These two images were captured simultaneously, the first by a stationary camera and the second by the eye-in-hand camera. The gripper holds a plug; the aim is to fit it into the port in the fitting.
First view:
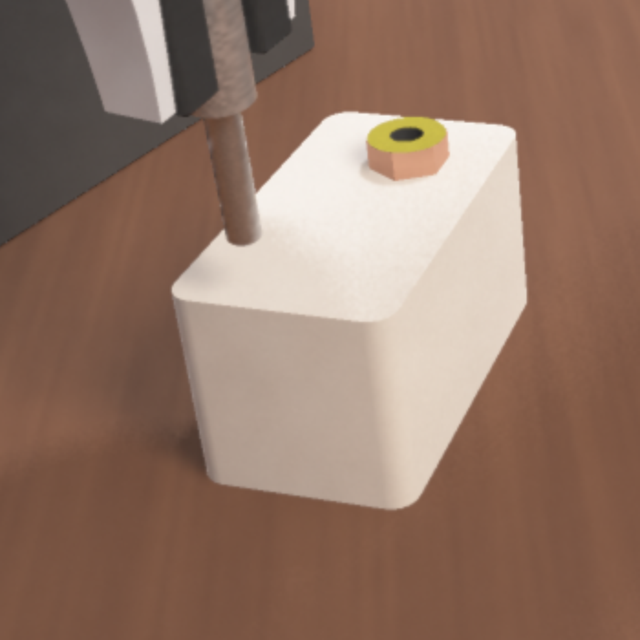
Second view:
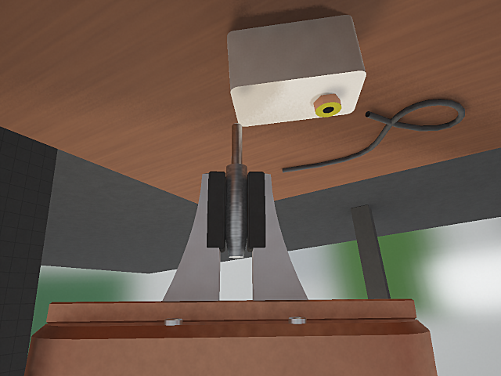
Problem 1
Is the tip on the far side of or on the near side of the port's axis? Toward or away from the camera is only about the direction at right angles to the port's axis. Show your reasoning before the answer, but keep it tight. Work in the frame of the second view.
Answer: The second view: tip at (236, 124), port at (328, 109)
The first view: tip at (245, 239), port at (406, 134)
Let g be the gap along the axis, d the offset away from the second view's camera, and s the offset to the right in the second view
s ≈ -36.3 mm
In the second view it looks -2.7 mm out along the axis: 0.85 g + 0.52 d + 0.08 s = -2.7
In the first view it looks -19.0 mm across the axis (right is positive): 0.94 d + 0.34 s = -19.0
Solving: g = 4.6 mm, d = -7.1 mm
=> near side
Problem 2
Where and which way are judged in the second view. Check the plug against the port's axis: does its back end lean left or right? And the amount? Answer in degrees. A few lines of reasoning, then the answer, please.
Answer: Tip at (236, 124)
50 mm back along its center line: (236, 254)
If it were straight, that would be at (246, 253)
The difference has a component of 10.8 px left
At about 2.91 px/mm, that's 10.8 / 2.91 = 3.7 mm
Its back end leans asin(3.7 / 50) = 4° that way, so its tip points right
=> 4° left
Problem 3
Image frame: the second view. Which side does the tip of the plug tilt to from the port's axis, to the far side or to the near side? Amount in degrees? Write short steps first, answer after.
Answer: Tip at (236, 124)
50 mm back along its center line: (236, 254)
If it were straight, that would be at (246, 253)
The difference has a component of 0.8 px to the far side
At about 0.71 px/mm, that's 0.8 / 0.71 = 1.1 mm
Its back end leans asin(1.1 / 50) = 1° that way, so its tip points to the near side
=> 1° to the near side
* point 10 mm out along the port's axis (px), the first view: (399, 64)
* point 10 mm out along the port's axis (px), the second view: (332, 131)
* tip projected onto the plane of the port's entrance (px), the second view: (236, 114)
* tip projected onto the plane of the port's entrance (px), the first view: (251, 275)
